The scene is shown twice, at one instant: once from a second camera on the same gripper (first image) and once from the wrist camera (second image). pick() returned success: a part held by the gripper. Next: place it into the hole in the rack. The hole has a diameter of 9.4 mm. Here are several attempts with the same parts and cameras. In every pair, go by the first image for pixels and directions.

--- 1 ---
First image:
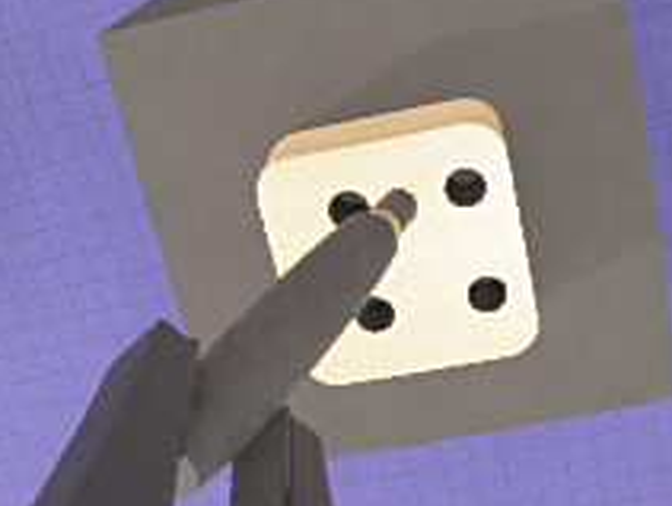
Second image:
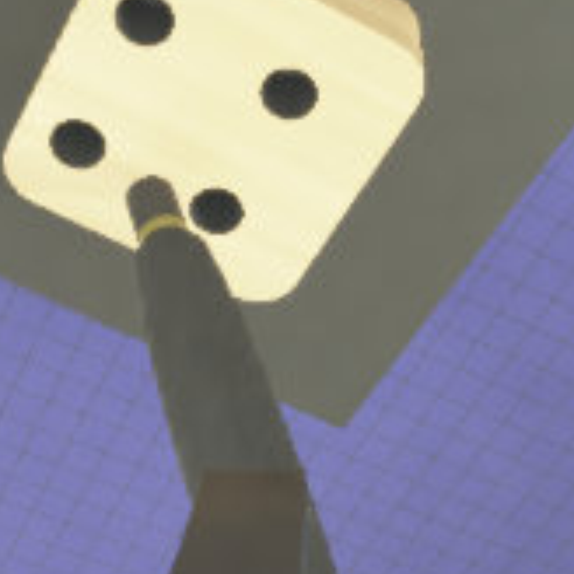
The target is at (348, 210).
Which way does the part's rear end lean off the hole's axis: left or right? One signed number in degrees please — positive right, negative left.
-18

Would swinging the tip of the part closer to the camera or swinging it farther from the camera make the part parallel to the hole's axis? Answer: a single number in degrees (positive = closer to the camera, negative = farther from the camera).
-9

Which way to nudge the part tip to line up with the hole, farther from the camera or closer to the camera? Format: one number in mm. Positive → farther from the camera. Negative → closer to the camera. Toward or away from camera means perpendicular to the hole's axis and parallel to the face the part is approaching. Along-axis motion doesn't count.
+4.7
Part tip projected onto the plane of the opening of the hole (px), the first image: (402, 198)
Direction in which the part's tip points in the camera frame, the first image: [0.46, -0.36, 0.81]
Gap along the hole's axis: 3.7 mm

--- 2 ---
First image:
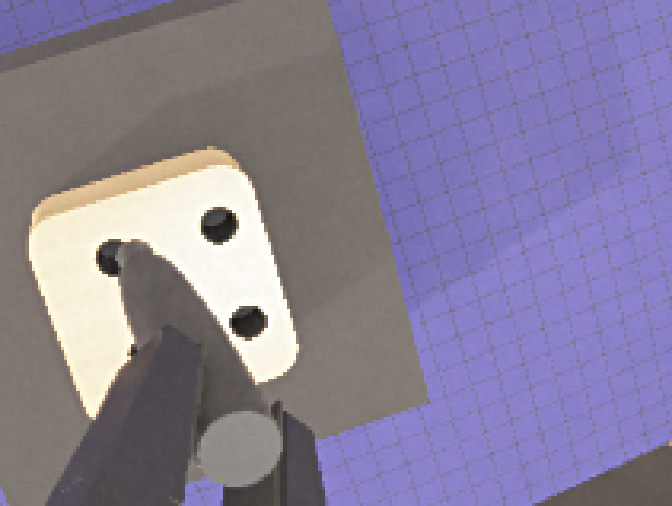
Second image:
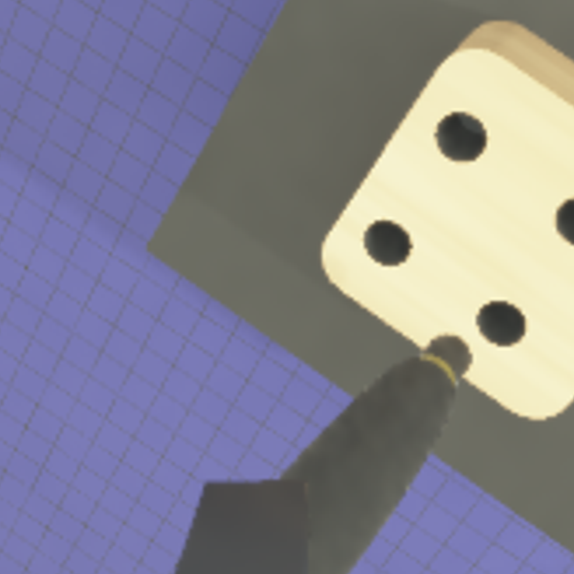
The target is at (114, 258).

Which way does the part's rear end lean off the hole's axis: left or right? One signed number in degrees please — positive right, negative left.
+6

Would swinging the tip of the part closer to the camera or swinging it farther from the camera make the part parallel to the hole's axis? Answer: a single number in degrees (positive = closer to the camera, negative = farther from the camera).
-1

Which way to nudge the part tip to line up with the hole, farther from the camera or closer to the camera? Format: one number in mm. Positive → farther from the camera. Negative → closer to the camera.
+4.1
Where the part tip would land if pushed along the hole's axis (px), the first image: (131, 238)
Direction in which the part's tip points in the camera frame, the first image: [-0.29, -0.19, 0.94]
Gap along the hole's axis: 13.8 mm

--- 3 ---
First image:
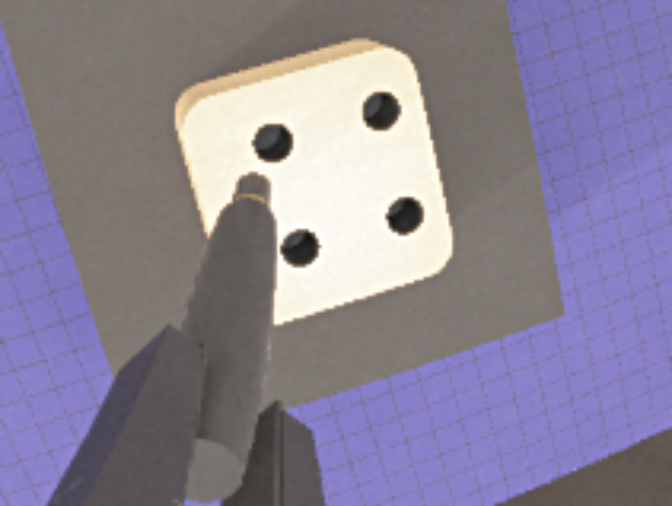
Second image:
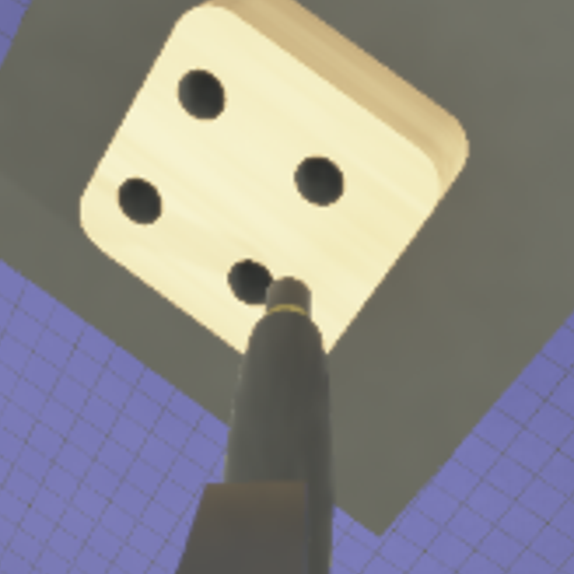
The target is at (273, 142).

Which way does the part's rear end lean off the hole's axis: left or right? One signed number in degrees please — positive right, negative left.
-14

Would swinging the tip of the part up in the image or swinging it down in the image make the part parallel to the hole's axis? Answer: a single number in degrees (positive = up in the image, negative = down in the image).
-13

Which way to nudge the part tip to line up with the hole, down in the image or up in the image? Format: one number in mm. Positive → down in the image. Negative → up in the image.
-8.4
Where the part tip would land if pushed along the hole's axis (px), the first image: (248, 181)
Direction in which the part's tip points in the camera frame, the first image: [0.05, -0.39, 0.92]
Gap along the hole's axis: 6.7 mm

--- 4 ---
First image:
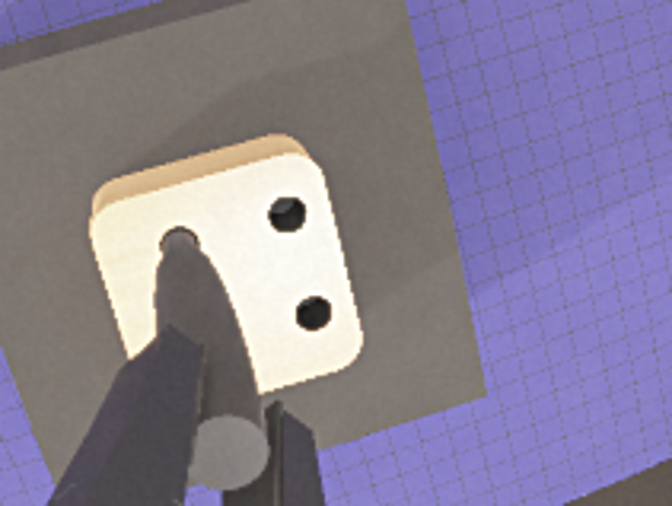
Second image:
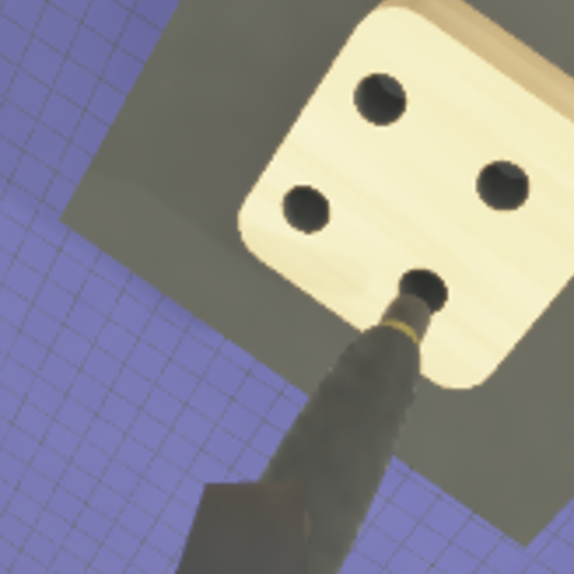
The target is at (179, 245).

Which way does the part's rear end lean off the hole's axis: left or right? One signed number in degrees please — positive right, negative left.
0

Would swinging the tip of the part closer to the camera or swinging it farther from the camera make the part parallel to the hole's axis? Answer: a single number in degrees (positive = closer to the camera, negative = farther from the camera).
0

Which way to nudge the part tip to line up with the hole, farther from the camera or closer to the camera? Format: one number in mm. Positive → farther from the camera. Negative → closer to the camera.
+1.6
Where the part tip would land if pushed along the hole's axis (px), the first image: (177, 239)
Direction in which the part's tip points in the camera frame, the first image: [-0.17, -0.21, 0.96]
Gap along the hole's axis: 6.6 mm

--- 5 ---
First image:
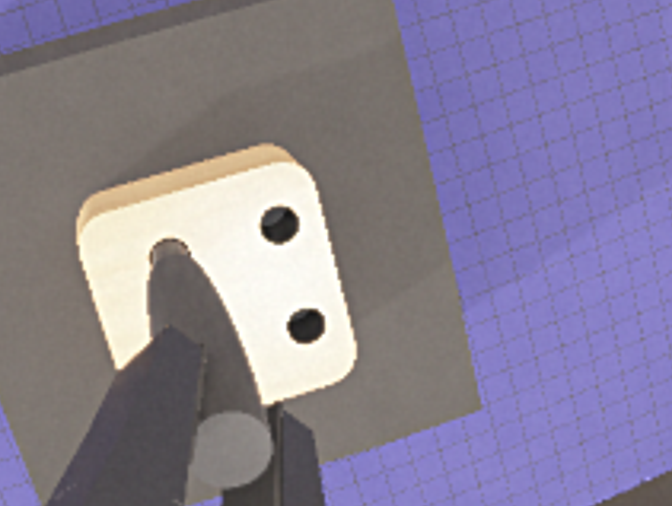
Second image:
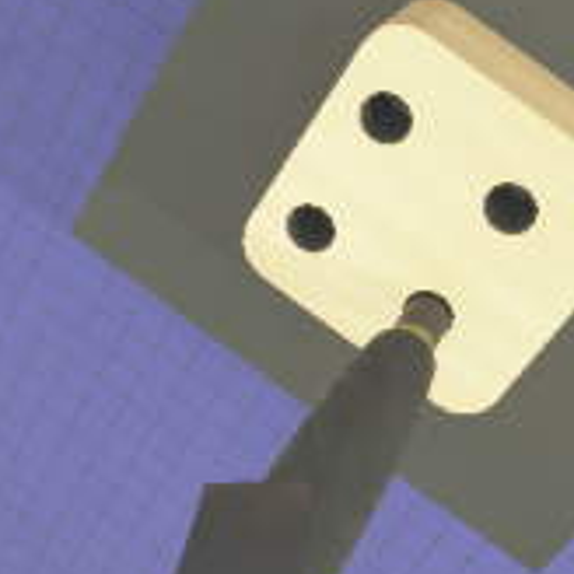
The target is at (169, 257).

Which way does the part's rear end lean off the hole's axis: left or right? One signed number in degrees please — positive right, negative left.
0

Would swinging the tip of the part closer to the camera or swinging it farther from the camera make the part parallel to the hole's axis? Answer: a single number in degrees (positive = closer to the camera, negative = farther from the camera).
0

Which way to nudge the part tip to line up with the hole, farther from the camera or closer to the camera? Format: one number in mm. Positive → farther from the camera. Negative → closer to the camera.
+0.2
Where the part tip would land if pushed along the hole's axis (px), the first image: (169, 257)
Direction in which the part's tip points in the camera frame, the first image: [-0.20, -0.18, 0.96]
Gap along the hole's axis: 1.0 mm
